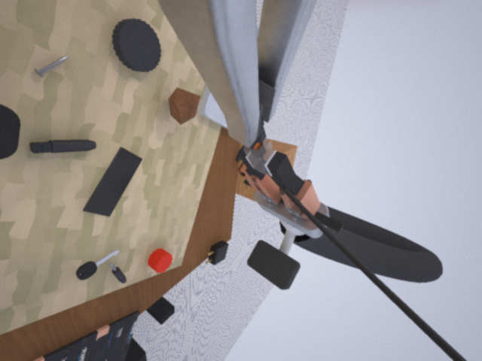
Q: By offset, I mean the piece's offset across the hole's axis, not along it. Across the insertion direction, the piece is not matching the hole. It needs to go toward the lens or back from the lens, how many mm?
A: Back from the lens, 3 mm.
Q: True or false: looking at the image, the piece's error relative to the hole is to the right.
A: True
